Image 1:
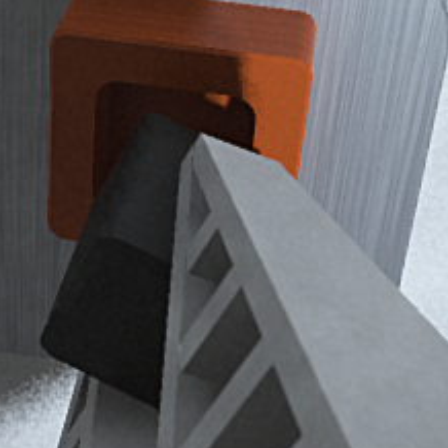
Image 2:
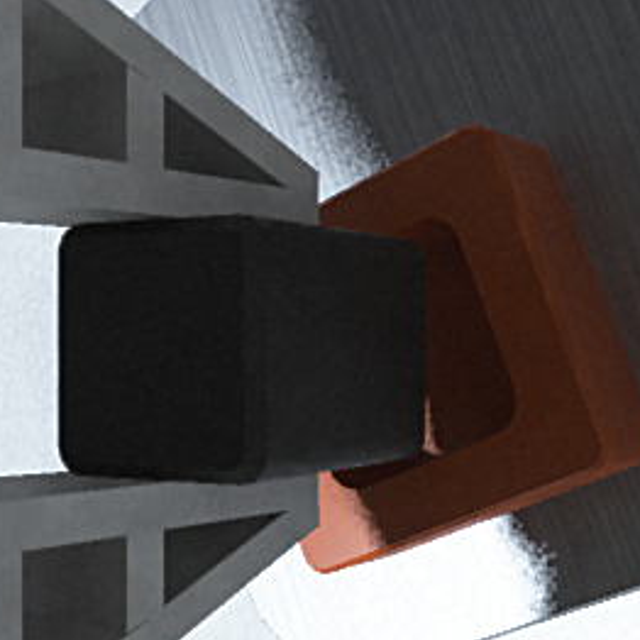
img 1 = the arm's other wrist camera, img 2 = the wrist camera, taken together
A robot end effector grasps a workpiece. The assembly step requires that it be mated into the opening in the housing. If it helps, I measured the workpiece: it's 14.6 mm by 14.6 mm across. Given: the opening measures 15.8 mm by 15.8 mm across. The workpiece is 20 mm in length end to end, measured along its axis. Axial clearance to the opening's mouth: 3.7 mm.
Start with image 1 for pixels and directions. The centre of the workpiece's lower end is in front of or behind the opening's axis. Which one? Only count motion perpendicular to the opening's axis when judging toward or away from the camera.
Behind
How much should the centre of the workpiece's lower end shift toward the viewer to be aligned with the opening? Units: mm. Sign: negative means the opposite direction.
+1.1
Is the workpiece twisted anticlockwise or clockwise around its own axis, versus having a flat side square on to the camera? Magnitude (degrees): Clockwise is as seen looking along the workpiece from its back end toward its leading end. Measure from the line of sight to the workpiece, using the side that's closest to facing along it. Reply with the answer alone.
14° clockwise
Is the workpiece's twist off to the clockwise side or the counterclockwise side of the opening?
clockwise
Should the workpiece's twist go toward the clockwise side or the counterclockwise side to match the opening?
counterclockwise
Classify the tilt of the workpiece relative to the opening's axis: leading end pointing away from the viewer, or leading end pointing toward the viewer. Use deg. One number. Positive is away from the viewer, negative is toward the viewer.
0
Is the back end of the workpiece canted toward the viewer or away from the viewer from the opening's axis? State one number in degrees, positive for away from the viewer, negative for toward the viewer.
0
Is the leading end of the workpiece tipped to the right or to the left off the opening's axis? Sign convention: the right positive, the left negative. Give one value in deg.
+1
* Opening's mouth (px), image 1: (171, 157)
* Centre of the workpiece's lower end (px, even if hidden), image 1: (183, 192)
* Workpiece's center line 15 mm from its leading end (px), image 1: (156, 293)
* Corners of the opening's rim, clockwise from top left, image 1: (96, 78), (258, 100), (242, 232), (91, 209)
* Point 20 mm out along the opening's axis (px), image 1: (135, 290)
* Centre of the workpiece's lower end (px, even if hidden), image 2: (336, 348)
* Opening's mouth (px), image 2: (391, 356)
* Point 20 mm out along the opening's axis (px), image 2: (220, 358)
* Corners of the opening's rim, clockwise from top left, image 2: (270, 296), (447, 206), (526, 422), (338, 499)
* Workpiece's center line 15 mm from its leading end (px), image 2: (206, 349)
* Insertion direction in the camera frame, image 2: [0.49, 0.00, 0.87]
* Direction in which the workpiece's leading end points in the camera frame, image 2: [0.47, 0.00, 0.88]
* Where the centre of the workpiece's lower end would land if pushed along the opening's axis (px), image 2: (364, 348)
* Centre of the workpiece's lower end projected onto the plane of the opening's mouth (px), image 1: (189, 170)
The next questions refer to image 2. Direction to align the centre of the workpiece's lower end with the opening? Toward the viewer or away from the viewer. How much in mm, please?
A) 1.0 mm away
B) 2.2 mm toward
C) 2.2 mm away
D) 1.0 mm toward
B
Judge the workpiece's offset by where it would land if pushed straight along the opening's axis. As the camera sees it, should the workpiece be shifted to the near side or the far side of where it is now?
the near side
